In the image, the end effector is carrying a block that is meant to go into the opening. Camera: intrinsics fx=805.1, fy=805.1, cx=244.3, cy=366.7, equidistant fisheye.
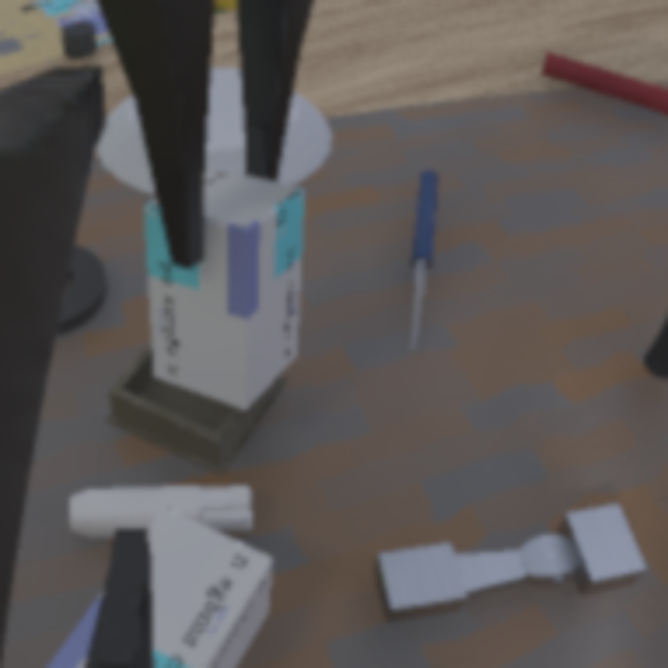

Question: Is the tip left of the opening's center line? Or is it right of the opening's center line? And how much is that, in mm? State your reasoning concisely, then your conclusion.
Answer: Tip at [226, 368], opening at [196, 372]
Gap along the axis ≈ 10.3 mm
Pushed straight in, it lands at [227, 389]
Its miss has a component of 30.4 px right
Scale that way ≈ 3.0 px/mm
Offset = 30.4 / 3.0 = 10.1 mm
Answer: 10.1 mm right
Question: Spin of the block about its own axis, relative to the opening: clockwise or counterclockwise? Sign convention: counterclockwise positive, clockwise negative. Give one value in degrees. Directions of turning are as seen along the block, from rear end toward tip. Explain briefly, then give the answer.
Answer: Across its tip, its midline runs from [186, 354] to [269, 382]
Matched to the opening, that would run from [185, 355] to [270, 382]
So it's rolled about 1° clockwise
Answer: -1
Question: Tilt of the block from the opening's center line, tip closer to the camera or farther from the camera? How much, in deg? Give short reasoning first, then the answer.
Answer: If it were straight, the block would be seen about 42° from end-on
It's seen about 55° from end-on
Its rear end leans 55 - 42 = 13° farther from the camera, so its tip points closer to the camera
Answer: 13 degrees closer
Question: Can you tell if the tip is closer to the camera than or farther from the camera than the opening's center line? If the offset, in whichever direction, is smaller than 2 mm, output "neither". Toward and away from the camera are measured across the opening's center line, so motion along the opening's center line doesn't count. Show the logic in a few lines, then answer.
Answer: Tip at [226, 368], opening at [196, 372]
Gap along the axis ≈ 10.3 mm
Pushed straight in, it lands at [227, 389]
Its miss has a component of 18.1 px closer to the camera
Scale that way ≈ 2.26 px/mm
Offset = 18.1 / 2.26 = 8.0 mm
Answer: Closer
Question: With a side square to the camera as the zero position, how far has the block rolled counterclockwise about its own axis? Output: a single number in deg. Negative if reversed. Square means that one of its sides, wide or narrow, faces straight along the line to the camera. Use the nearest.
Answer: -31
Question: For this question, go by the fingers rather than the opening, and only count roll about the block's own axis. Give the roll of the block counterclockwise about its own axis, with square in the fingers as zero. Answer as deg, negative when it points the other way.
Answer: -1
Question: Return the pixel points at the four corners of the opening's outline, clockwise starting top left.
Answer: [178, 319], [270, 356], [216, 431], [120, 388]
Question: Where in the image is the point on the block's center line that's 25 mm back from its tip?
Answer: [226, 301]
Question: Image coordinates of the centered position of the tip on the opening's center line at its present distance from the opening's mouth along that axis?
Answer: [195, 351]
